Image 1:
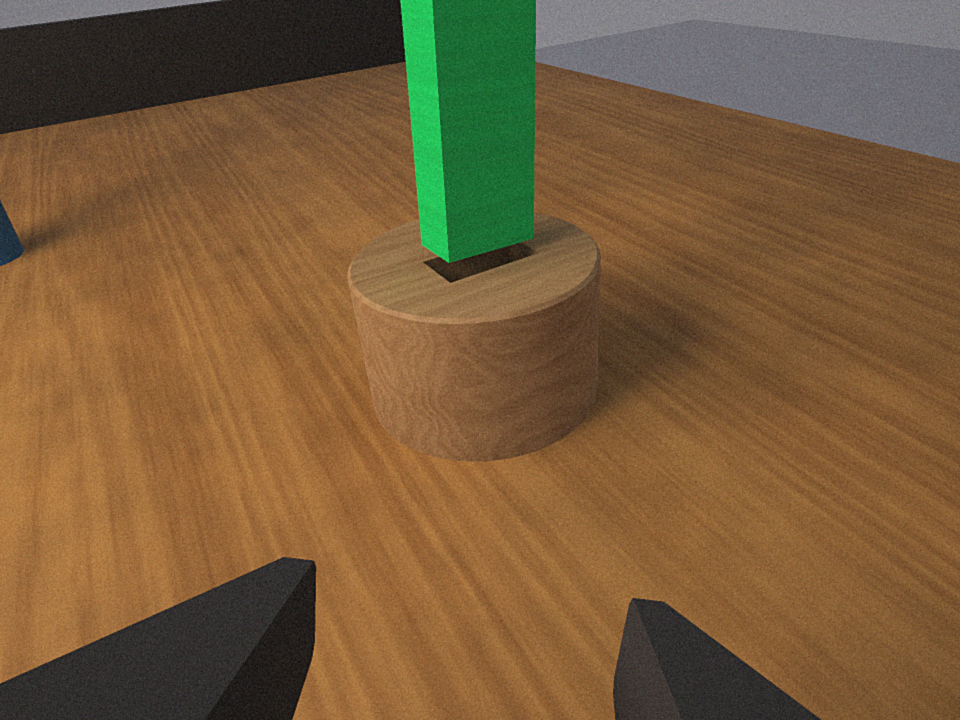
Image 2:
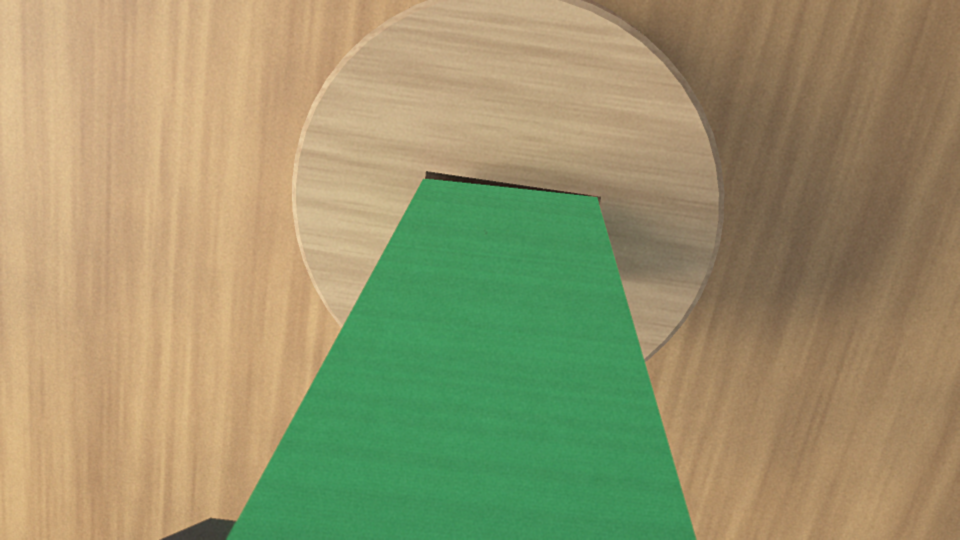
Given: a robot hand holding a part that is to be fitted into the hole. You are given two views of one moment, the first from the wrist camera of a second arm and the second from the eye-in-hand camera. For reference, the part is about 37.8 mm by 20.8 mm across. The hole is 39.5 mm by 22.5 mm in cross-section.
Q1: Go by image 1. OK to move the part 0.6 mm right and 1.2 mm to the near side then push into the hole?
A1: No. Swing the part's tail end 2 deg left, pivoting on its leading end. Then make that move, and slide it straight in.
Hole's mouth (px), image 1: (480, 257)
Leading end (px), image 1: (477, 241)
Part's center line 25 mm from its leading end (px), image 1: (475, 177)
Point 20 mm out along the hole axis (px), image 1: (476, 208)
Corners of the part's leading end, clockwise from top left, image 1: (421, 244), (503, 222), (533, 238), (449, 262)
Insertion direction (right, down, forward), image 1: [0.07, 0.83, 0.56]
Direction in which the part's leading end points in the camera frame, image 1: [0.03, 0.84, 0.54]
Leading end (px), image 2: (504, 233)
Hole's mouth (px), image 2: (506, 231)
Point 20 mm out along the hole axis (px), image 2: (498, 258)
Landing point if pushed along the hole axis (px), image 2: (506, 226)
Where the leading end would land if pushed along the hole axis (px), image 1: (479, 256)
